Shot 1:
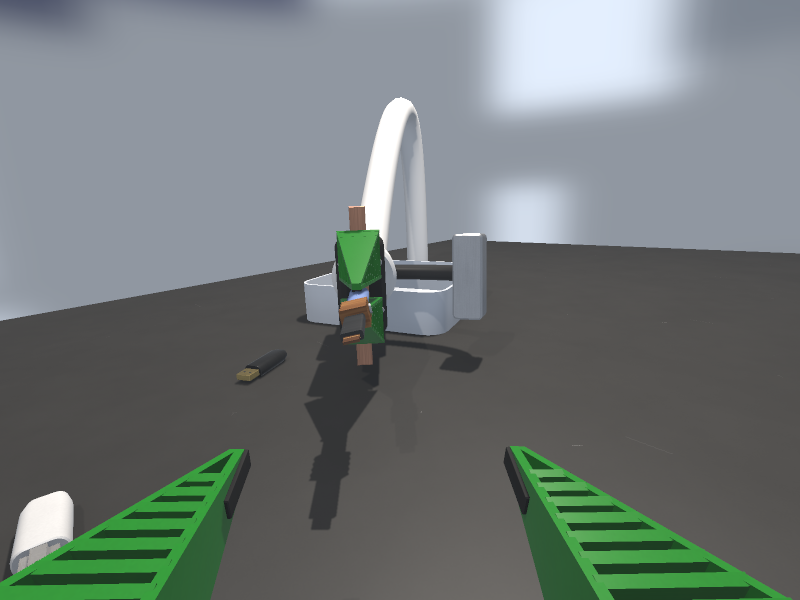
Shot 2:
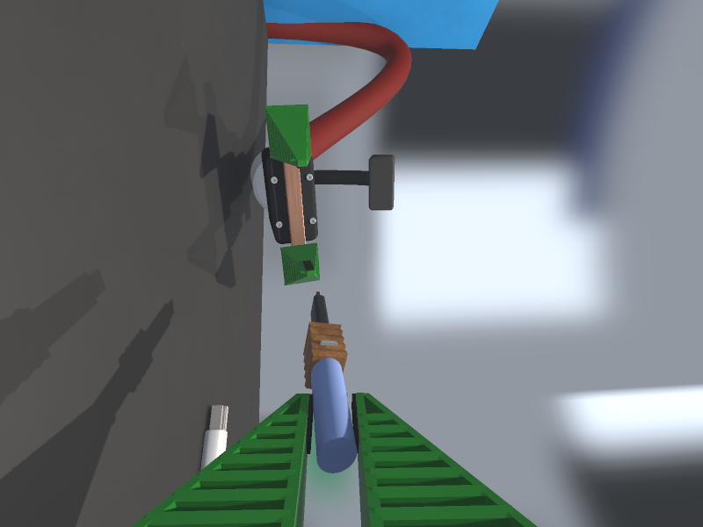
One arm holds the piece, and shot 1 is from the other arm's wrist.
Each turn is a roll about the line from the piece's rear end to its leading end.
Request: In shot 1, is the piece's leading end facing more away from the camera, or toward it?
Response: Toward
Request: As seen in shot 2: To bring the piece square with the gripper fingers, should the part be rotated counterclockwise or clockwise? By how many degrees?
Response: Counterclockwise, 11°
